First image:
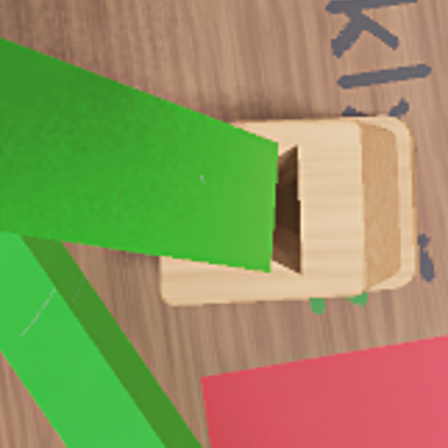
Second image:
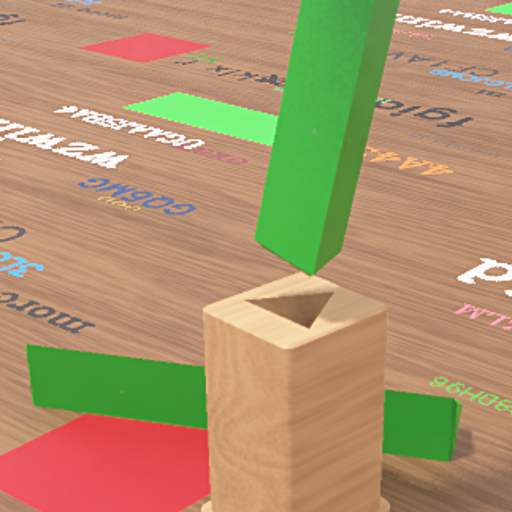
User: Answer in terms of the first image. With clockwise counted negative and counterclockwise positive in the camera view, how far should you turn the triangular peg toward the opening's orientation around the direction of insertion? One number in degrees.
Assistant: +4°

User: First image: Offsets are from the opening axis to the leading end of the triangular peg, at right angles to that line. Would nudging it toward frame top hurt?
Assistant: Yes

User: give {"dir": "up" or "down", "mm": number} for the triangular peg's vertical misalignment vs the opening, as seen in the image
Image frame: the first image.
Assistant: {"dir": "up", "mm": 0.6}

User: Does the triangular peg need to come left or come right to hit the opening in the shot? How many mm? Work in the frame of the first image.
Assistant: Right, 0.8 mm

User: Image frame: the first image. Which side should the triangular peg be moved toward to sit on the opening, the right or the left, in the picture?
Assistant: right

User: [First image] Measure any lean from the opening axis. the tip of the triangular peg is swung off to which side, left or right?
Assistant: right

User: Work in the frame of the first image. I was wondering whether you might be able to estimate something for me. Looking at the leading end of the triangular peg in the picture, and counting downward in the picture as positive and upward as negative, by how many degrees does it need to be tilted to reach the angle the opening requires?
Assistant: -7°

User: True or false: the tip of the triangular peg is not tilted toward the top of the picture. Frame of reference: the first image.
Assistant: True

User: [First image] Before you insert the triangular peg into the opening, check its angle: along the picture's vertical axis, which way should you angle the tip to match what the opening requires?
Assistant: Up
